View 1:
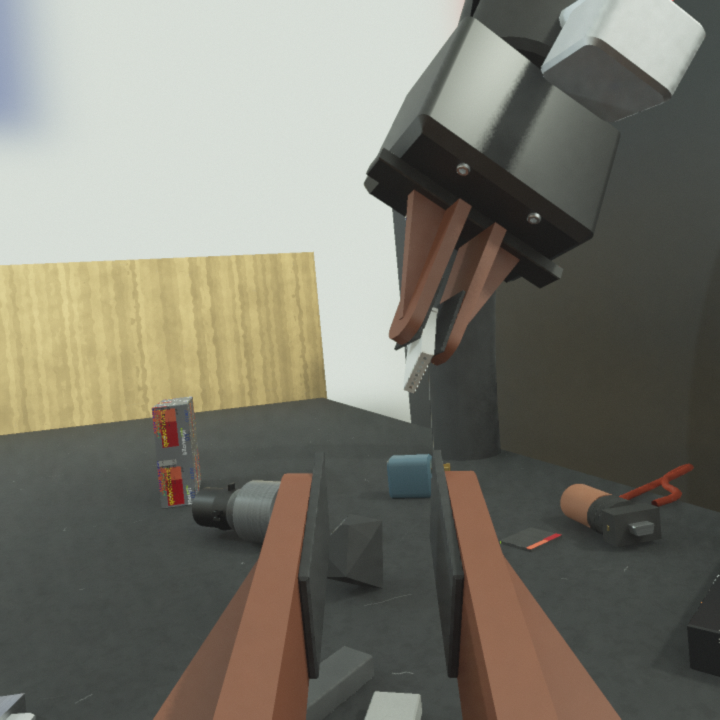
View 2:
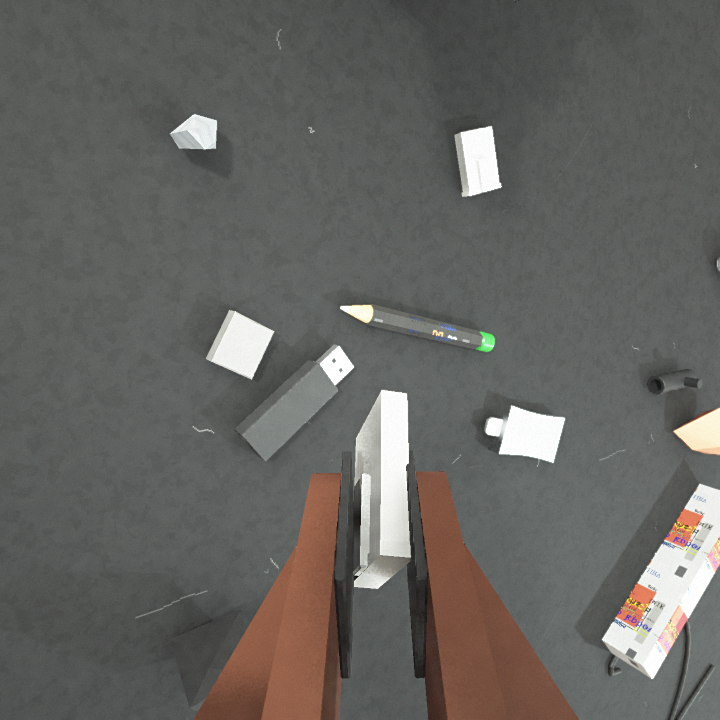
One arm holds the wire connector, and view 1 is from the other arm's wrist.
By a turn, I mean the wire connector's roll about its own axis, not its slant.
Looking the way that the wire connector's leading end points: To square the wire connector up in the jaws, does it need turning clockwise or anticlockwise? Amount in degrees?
anticlockwise, 15°

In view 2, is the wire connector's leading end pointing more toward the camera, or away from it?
away

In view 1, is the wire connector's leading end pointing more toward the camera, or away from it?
toward

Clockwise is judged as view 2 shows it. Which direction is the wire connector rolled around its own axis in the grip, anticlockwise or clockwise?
clockwise
